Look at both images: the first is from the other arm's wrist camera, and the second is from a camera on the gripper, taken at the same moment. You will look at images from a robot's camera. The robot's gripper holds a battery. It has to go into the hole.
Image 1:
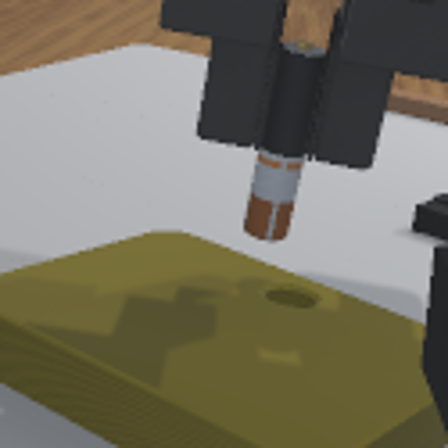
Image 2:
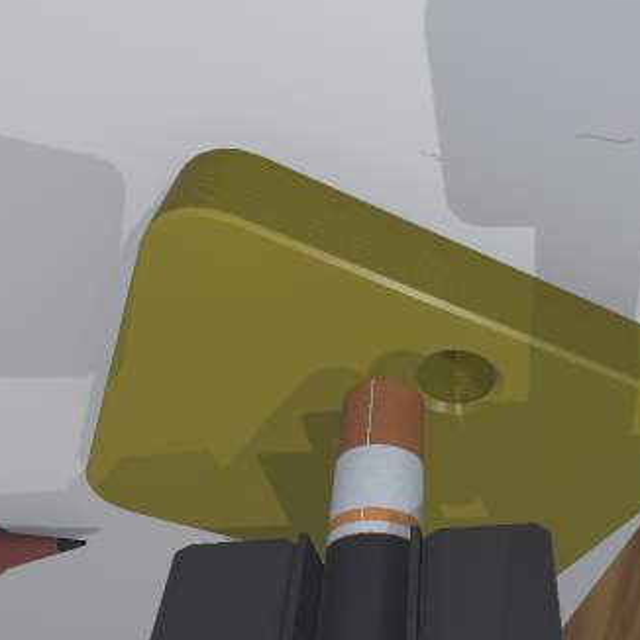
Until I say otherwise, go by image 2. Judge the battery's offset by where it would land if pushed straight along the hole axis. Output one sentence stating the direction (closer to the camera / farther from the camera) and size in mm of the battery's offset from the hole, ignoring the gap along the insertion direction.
The battery is 7.1 mm closer to the camera.
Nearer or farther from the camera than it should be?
nearer
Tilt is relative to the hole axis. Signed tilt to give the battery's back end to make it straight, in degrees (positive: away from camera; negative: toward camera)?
-4.5°
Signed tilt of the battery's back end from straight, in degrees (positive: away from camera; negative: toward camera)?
+4.5°
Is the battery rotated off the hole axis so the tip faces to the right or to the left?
Left
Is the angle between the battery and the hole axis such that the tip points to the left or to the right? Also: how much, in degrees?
Left, 3.2°
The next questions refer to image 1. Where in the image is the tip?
[264, 232]
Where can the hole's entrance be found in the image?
[291, 294]
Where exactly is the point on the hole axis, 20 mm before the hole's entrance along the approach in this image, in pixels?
[306, 211]
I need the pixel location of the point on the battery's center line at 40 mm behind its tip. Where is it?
[300, 66]
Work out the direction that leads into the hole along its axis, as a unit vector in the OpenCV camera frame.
[-0.13, 0.93, 0.35]
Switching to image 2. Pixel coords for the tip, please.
[384, 402]
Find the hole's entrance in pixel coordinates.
[455, 383]
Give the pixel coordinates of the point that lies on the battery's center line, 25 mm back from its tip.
[371, 591]
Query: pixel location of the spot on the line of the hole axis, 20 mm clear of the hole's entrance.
[450, 498]
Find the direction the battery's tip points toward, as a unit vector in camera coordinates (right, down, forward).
[-0.04, -0.76, 0.64]
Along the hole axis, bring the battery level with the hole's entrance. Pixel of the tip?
[392, 343]
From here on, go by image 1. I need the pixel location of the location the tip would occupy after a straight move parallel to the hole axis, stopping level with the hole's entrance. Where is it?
[257, 275]
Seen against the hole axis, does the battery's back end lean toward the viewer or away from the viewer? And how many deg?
Toward, 4.9°
